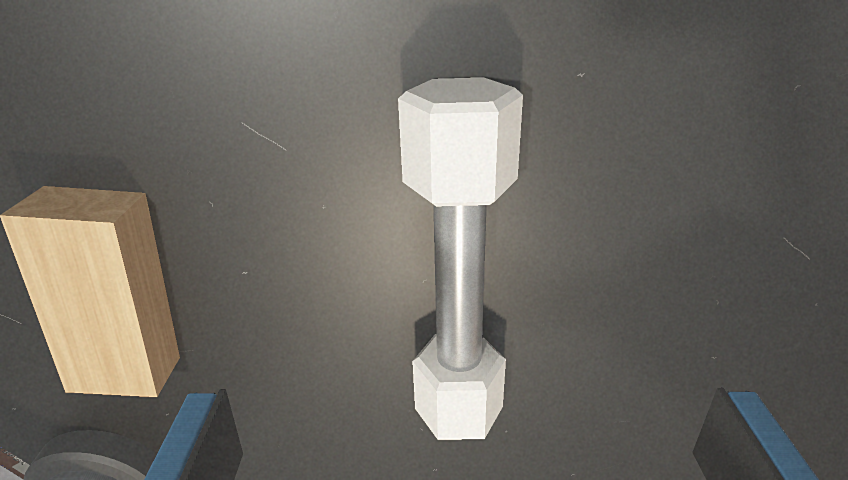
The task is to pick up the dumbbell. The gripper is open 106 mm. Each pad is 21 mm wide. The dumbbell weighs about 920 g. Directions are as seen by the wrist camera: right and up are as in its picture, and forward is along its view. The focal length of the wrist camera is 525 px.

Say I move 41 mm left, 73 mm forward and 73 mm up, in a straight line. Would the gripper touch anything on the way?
No.

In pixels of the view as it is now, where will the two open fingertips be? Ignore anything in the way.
(196, 153) and (486, 152)
